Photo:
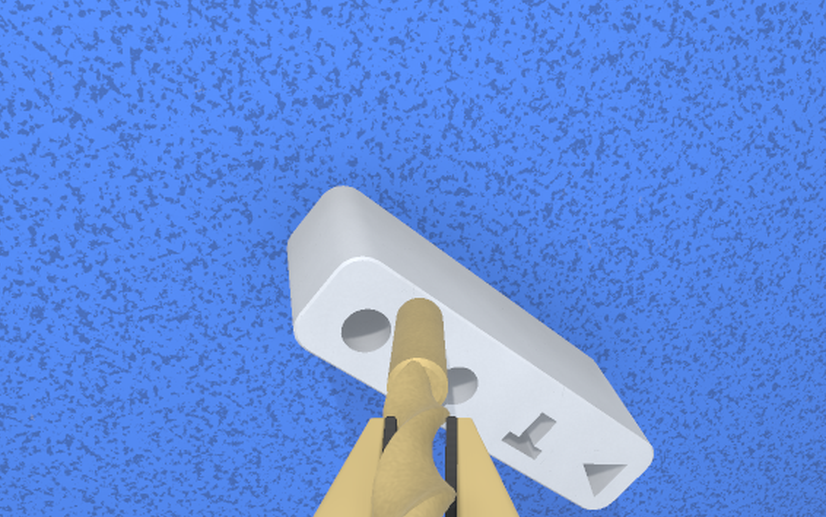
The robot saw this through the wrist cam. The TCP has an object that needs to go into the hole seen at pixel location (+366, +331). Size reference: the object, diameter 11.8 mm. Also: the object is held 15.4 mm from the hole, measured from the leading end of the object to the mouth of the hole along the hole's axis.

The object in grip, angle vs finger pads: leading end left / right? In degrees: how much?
left, 2 deg
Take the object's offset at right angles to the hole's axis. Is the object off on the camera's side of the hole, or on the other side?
the camera's side
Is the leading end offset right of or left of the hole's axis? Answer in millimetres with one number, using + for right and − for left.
14.1
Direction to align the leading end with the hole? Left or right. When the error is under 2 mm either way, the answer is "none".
left
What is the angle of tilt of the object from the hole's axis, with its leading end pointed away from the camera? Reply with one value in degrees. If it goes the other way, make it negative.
16
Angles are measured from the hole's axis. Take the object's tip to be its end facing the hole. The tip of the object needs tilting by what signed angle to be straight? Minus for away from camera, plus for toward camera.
+16°
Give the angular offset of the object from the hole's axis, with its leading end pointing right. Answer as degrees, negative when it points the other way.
7
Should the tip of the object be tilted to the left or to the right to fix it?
The tip should be tilted to the left.
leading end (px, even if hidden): [419, 319]
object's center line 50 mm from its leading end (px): [417, 387]
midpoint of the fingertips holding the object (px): [422, 427]
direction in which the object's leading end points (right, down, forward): [-0.08, -0.28, 0.96]
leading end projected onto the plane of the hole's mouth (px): [409, 291]
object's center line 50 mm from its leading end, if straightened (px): [462, 440]
